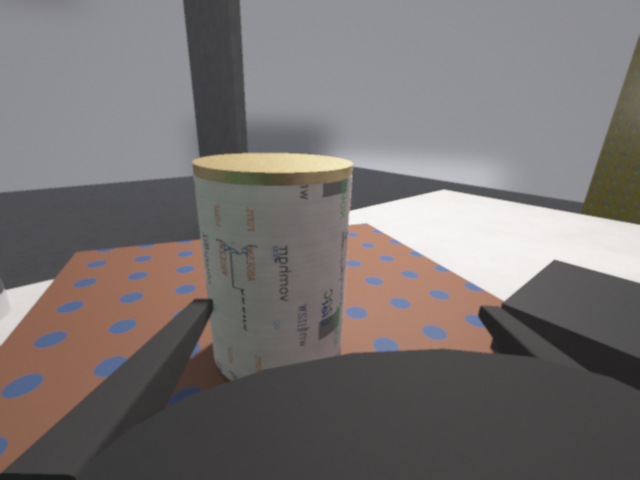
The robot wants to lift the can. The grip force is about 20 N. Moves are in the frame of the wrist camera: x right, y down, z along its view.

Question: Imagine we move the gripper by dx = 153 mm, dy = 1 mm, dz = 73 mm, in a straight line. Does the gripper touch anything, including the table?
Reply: No.
